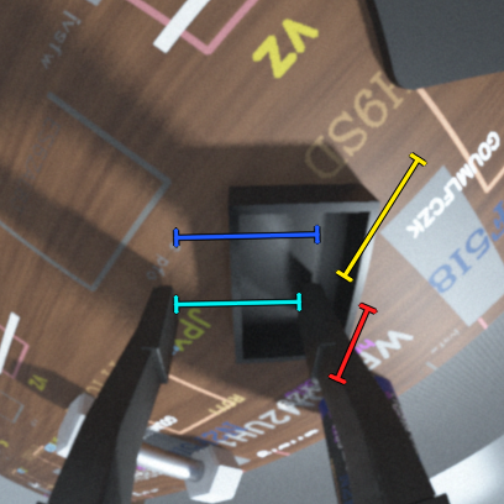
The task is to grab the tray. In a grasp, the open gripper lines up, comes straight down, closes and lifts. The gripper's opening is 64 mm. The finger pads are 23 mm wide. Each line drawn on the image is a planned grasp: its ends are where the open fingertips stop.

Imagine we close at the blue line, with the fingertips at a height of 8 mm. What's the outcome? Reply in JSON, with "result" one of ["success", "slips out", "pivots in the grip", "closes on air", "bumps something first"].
{"result": "success"}
